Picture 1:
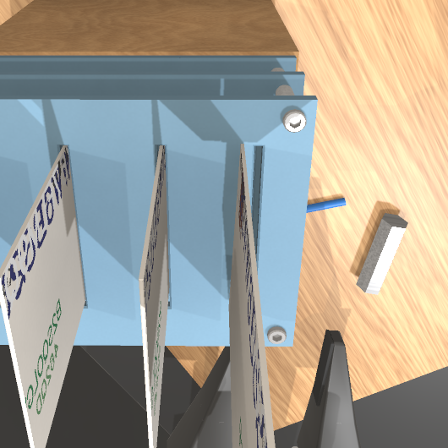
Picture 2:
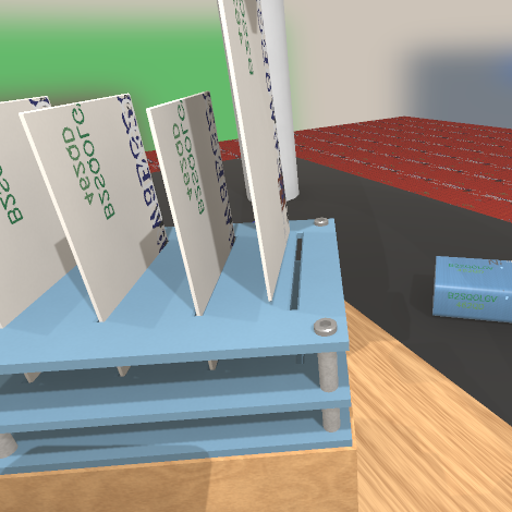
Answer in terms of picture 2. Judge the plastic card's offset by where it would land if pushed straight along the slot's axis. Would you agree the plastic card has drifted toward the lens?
No
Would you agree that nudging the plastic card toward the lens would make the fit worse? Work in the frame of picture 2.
No
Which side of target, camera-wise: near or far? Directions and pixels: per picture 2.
Far.
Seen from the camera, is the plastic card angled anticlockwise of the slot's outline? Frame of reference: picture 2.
No
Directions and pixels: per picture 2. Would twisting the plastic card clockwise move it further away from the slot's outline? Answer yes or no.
Yes
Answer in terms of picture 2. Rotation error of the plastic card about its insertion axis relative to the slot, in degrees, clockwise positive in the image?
+2
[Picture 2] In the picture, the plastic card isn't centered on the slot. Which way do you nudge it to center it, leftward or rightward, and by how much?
Rightward, 5.1 mm
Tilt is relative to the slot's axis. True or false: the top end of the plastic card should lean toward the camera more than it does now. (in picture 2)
True
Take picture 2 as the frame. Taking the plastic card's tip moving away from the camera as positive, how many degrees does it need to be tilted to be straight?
2°
